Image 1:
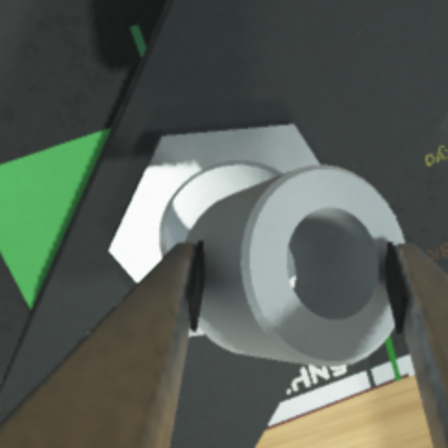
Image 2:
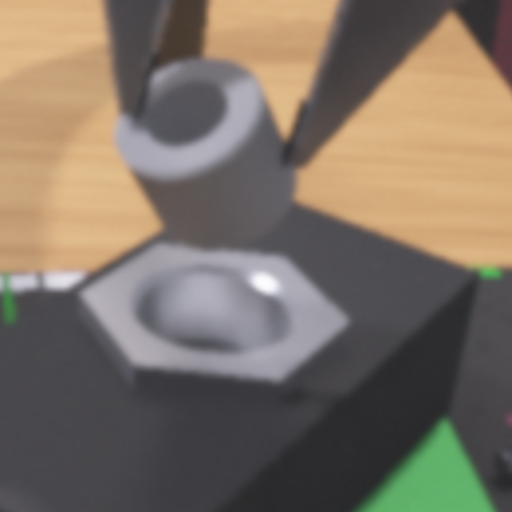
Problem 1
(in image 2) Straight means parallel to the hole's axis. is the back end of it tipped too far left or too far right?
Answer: left
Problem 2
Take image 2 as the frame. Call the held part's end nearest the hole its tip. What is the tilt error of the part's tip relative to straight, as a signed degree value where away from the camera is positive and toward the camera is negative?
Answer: +26°
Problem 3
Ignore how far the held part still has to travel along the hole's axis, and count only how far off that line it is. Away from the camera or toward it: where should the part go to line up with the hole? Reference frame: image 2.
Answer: Away from it
